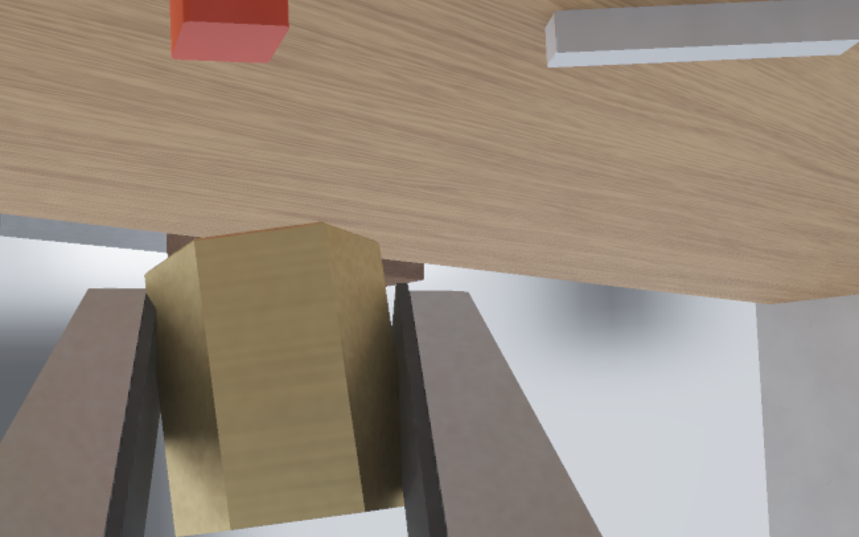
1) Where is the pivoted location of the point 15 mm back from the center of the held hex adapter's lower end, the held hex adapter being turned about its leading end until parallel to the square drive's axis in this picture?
x=266, y=418

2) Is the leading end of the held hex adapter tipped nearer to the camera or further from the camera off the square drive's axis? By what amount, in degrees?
4° further

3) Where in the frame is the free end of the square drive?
x=228, y=43

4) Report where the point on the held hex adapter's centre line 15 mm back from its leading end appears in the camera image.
x=282, y=416

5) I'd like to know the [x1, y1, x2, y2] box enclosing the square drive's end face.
[170, 21, 290, 63]

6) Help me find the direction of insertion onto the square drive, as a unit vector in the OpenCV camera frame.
[-0.03, -1.00, 0.06]

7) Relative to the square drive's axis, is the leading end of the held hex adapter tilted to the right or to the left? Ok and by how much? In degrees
6° left

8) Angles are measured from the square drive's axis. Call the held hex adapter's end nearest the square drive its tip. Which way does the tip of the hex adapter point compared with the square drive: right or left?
Left

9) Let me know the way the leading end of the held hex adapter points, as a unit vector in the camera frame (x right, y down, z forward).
[-0.13, -0.98, 0.13]

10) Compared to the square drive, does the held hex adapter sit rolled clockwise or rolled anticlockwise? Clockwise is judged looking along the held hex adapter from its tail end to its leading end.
Anticlockwise

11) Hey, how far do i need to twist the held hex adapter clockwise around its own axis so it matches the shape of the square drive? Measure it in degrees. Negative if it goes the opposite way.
13

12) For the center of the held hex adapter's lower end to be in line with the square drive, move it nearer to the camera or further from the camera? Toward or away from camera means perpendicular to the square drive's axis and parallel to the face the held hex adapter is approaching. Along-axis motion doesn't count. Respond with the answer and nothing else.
Nearer

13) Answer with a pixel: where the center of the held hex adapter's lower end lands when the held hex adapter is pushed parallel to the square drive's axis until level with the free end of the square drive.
x=254, y=50

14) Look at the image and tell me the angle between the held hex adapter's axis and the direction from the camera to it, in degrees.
76

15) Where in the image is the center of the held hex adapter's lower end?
x=261, y=255

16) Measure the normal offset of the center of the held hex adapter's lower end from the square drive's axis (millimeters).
3.1
